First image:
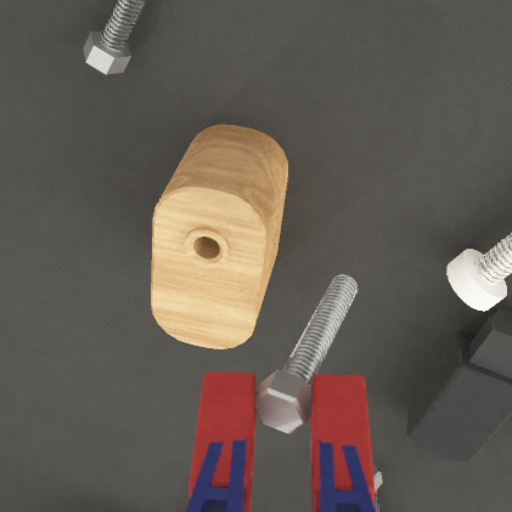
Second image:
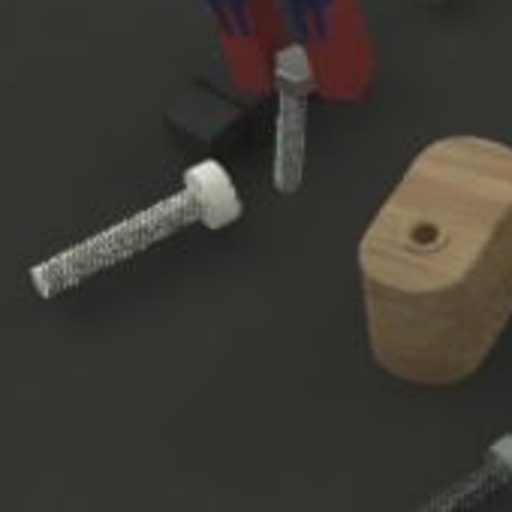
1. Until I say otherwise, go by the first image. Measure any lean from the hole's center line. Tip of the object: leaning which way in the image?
Right
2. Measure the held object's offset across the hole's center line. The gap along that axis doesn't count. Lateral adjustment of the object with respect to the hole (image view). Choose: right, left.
Left
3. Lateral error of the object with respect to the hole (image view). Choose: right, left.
Right
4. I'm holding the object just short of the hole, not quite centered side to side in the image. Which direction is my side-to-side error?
Rightward.
